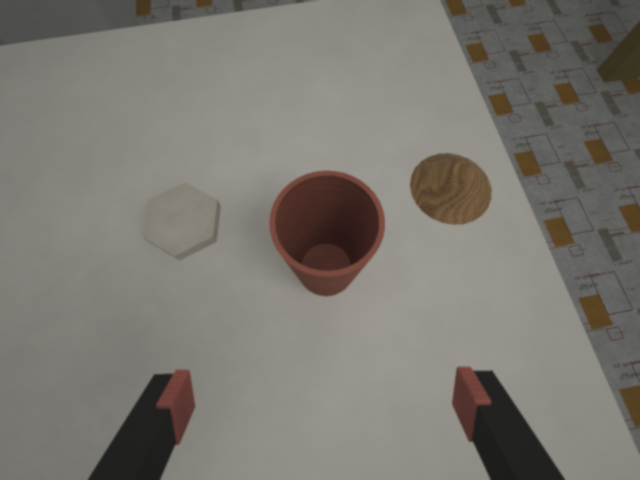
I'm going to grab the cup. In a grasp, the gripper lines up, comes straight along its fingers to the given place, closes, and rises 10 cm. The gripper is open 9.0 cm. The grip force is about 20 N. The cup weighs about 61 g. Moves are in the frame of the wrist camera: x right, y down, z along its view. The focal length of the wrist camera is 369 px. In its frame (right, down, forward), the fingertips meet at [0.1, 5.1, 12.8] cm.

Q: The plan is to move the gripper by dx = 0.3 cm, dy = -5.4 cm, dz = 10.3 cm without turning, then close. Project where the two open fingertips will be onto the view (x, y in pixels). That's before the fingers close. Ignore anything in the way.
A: [254, 236] and [398, 234]

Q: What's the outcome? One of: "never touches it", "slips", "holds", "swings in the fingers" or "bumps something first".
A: holds

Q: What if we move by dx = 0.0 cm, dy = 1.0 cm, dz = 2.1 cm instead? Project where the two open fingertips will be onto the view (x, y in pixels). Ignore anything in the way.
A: [211, 392] and [434, 389]

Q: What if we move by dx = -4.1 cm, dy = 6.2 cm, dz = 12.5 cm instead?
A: [195, 405] and [327, 404]

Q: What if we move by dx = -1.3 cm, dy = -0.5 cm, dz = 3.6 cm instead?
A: [190, 344] and [394, 341]

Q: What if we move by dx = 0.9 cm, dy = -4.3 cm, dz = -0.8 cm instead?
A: [213, 266] and [490, 263]

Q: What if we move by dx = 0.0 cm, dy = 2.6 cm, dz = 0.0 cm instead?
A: [193, 464] and [453, 462]

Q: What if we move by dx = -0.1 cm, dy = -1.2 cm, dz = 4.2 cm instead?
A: [223, 324] and [418, 322]

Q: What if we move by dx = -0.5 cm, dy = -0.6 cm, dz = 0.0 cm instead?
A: [179, 370] and [440, 368]

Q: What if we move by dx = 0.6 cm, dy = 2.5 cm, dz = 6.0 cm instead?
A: [246, 389] and [423, 387]
